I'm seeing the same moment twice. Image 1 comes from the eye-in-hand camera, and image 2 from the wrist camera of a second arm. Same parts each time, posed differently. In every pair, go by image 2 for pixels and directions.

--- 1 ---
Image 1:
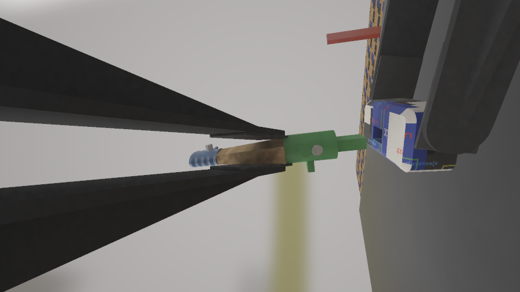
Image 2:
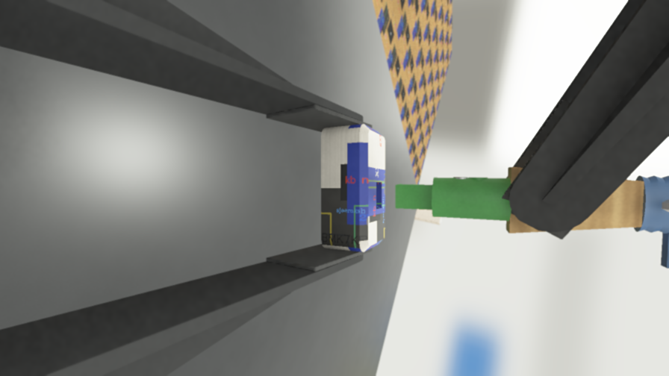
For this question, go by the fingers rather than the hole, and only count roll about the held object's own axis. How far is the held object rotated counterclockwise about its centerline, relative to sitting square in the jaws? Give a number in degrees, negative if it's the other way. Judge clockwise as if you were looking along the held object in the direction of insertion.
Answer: -15
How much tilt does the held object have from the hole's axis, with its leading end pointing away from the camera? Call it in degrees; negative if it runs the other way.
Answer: -4
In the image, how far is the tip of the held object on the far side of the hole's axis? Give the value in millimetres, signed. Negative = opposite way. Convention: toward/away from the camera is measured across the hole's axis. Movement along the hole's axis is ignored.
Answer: 2.7
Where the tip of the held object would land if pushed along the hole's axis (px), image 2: (381, 195)
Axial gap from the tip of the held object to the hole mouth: 5.5 mm

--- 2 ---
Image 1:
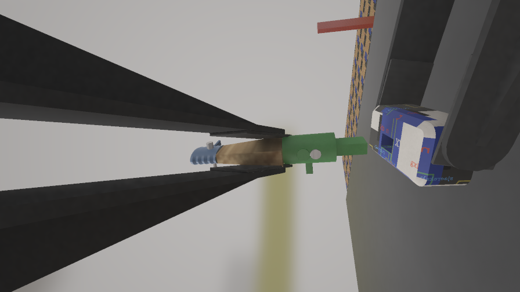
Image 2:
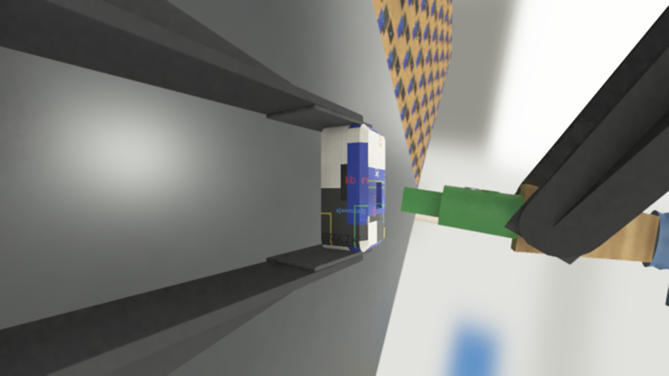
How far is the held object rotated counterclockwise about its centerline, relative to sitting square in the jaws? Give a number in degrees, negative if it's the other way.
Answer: -23
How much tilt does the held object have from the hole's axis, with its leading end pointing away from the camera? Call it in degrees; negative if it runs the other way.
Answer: -5
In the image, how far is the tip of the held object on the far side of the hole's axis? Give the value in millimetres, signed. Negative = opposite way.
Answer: 1.0
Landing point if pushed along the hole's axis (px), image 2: (380, 198)
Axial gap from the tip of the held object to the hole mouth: 8.3 mm

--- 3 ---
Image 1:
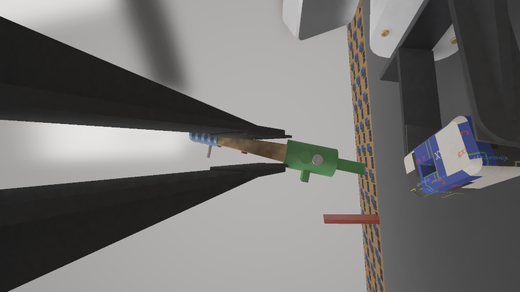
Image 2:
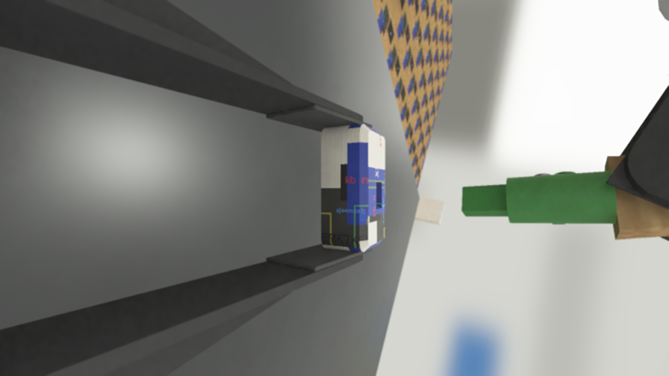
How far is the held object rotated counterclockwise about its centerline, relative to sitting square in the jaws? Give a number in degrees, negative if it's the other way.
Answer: 0
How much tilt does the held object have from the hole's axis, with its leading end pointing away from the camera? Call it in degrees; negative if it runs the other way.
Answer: 9
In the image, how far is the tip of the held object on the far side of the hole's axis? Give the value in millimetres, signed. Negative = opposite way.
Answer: 1.0
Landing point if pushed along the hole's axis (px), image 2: (380, 200)
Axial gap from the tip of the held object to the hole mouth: 27.2 mm

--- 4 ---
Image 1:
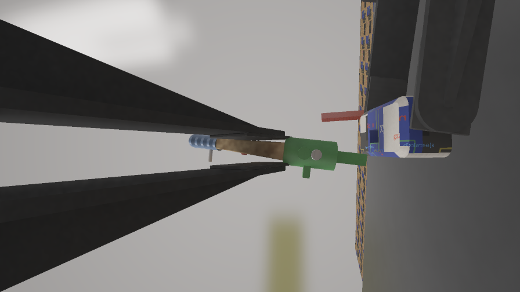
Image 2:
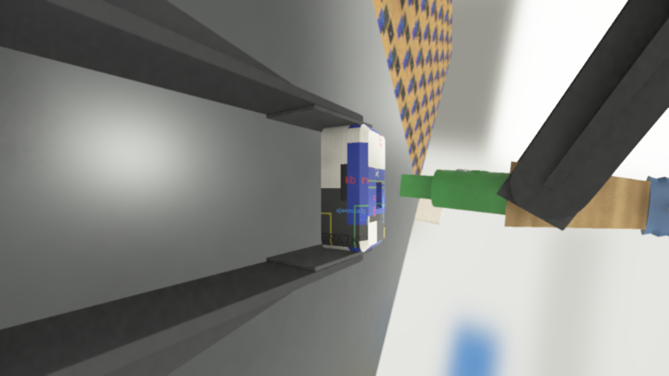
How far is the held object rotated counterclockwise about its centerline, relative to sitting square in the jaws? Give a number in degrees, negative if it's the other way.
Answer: -2
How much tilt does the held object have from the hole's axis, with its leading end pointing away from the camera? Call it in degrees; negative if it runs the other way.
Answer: 7
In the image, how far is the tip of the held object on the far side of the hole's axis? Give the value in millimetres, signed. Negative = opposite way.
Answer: 10.2
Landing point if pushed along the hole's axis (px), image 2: (387, 185)
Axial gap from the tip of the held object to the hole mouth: 5.8 mm

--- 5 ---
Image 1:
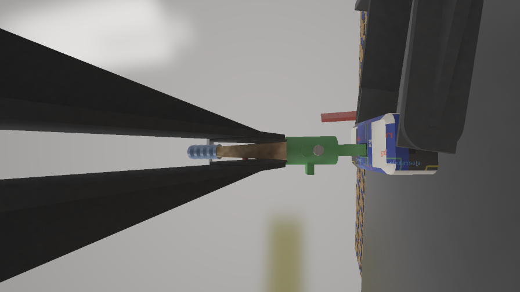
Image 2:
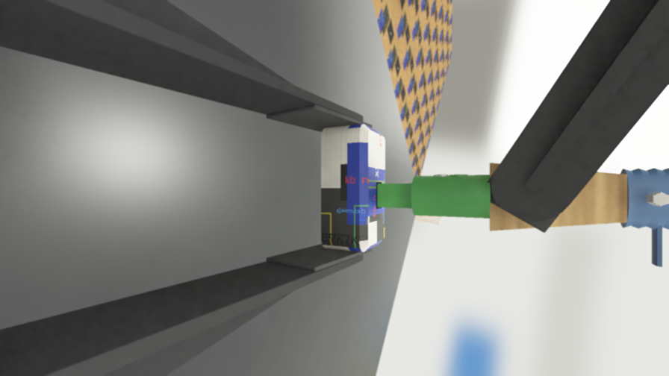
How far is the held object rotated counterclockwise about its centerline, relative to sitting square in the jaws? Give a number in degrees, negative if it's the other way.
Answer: 0
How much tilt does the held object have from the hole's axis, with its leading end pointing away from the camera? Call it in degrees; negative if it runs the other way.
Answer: 0
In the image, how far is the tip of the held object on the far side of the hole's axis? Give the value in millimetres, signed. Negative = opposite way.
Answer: 0.0
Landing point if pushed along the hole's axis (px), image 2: (379, 195)
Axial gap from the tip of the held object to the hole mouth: 0.2 mm

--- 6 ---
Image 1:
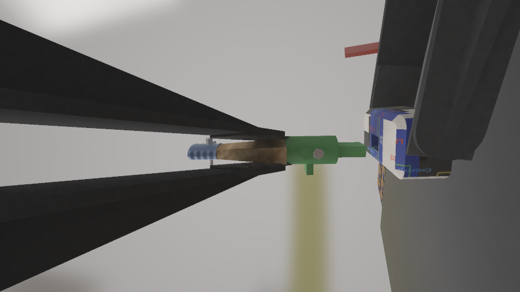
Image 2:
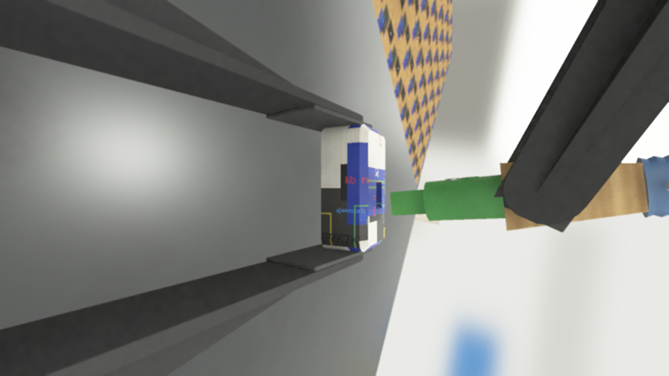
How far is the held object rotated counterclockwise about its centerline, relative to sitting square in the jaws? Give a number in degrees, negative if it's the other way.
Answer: -14
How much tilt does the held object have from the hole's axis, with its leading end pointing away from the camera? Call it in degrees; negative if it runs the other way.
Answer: 4
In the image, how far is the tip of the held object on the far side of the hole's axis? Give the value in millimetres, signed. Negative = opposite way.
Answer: 3.8
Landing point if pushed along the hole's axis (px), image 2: (382, 203)
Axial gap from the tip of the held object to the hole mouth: 4.0 mm
